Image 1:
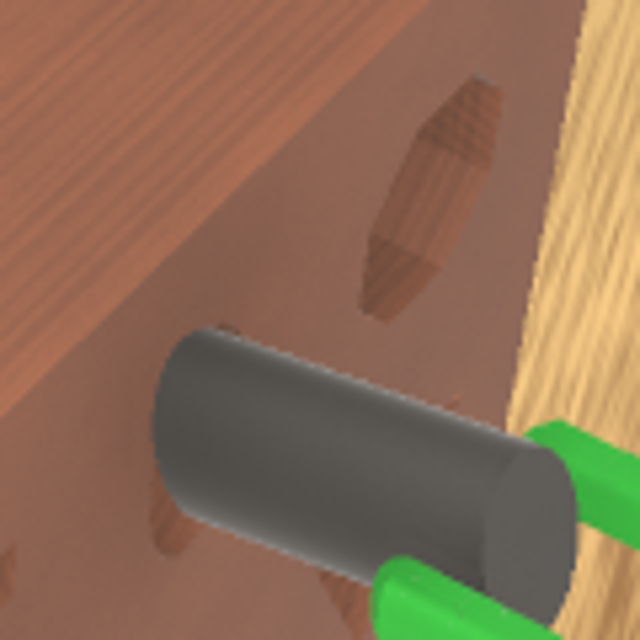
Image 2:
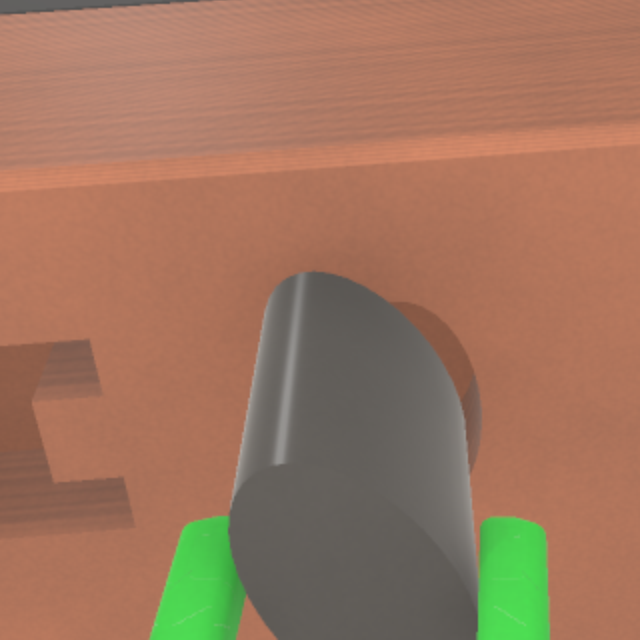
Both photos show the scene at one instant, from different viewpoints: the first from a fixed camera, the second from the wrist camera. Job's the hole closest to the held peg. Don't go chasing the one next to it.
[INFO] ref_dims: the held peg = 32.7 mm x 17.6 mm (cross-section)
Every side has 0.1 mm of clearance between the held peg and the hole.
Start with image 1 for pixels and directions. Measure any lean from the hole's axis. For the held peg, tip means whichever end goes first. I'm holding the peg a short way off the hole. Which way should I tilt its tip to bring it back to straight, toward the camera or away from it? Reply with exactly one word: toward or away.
toward

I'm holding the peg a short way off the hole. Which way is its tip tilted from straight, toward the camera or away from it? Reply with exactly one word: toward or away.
away

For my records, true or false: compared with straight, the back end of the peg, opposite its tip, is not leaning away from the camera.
True

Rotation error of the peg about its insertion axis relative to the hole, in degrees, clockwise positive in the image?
-27.6

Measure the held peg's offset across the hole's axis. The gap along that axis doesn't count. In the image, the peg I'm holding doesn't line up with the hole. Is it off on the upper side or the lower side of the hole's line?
upper

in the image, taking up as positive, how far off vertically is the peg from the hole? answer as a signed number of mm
+2.1 mm

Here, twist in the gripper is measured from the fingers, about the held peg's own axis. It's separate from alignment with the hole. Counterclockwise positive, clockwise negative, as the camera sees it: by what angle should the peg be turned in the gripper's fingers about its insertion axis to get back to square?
-32.3°

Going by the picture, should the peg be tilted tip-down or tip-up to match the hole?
tip-up

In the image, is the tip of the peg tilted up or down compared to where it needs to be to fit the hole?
down

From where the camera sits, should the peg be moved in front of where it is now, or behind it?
behind

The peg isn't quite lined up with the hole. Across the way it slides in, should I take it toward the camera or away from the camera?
away
